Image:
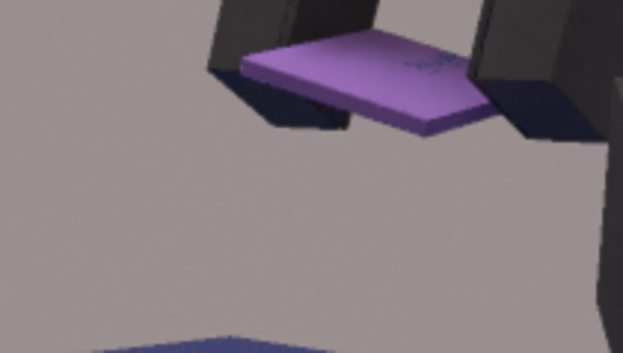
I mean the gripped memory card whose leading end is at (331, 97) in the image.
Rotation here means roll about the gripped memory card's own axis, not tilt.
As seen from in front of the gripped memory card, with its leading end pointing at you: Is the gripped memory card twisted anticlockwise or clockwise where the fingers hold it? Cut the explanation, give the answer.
clockwise
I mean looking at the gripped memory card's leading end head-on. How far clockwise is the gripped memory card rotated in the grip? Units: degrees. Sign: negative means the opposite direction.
15
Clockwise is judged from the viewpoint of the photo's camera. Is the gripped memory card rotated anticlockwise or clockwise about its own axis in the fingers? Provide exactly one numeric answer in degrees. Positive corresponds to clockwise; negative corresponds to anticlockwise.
15
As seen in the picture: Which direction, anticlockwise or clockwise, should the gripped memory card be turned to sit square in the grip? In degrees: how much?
anticlockwise, 15 deg
